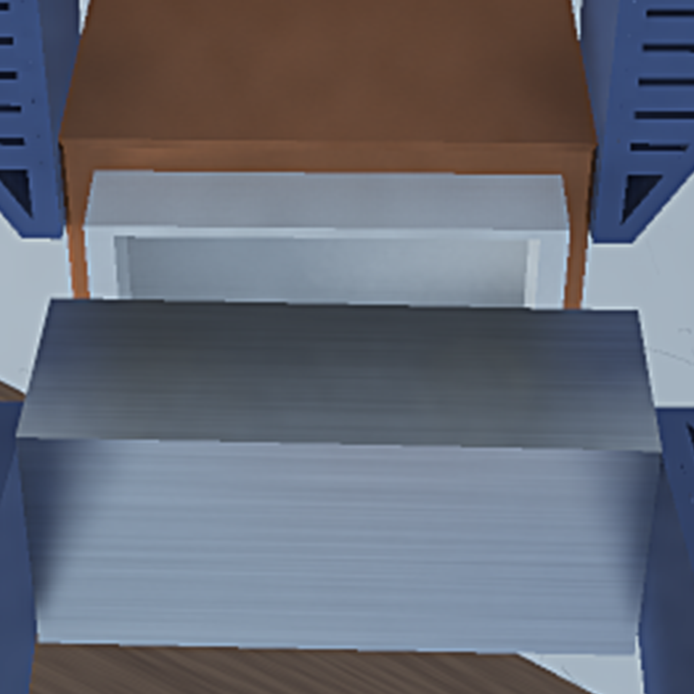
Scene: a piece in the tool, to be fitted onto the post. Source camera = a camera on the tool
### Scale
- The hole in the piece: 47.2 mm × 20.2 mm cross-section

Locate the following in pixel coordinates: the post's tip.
(327, 306)

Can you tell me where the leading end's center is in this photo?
(343, 404)

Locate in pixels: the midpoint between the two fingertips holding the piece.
(339, 482)

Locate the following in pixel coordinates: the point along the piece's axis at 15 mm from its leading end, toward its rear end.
(338, 525)

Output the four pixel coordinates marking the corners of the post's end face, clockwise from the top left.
(83, 226), (570, 230), (555, 381), (97, 378)

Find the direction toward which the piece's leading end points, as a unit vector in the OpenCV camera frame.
[0.01, -0.55, 0.84]

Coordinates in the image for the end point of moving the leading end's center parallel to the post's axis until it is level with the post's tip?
(344, 267)

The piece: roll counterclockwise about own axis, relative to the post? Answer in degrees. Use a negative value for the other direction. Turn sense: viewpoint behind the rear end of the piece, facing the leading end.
0

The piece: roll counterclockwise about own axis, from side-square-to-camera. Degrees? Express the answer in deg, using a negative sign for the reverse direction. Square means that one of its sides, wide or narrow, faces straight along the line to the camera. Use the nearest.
1

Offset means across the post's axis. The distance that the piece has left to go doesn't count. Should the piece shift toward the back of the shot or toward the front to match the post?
Toward the back

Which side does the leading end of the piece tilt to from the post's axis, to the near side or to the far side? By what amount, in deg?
far side, 2 degrees

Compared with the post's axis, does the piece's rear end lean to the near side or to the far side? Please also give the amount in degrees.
near side, 2 degrees
